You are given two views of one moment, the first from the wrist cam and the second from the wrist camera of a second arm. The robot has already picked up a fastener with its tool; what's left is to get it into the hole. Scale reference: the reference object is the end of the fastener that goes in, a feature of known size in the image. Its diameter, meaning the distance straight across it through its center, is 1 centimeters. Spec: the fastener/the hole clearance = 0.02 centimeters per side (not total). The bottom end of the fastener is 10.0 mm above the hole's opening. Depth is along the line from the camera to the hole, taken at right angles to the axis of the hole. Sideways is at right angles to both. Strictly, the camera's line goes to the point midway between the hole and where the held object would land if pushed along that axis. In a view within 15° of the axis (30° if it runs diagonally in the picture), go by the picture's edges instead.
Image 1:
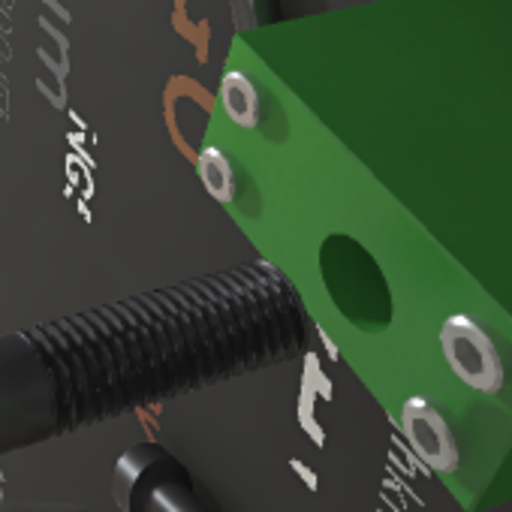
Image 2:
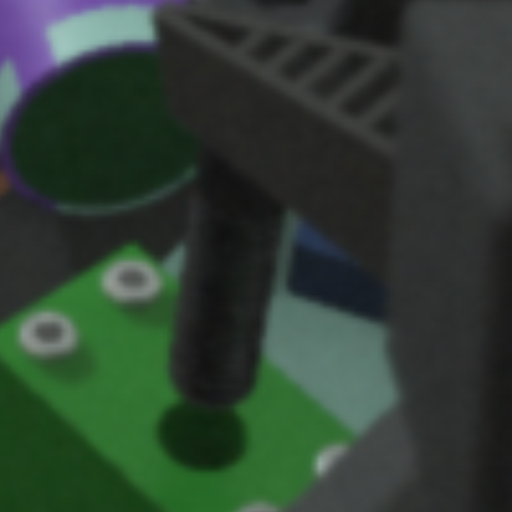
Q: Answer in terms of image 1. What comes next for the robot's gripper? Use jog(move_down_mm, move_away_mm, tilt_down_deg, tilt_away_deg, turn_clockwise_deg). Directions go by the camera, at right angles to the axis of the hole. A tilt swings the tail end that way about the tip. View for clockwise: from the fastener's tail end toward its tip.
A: jog(0.0, 0.0, 0, 0, 0)
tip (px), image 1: (278, 306)
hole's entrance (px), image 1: (354, 282)
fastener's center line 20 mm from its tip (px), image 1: (116, 357)
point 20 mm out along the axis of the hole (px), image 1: (200, 330)
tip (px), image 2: (211, 376)
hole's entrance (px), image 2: (203, 434)
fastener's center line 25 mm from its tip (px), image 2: (236, 217)
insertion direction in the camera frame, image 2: [-0.05, 0.74, 0.67]
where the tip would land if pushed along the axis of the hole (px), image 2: (202, 434)
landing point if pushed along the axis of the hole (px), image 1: (354, 283)
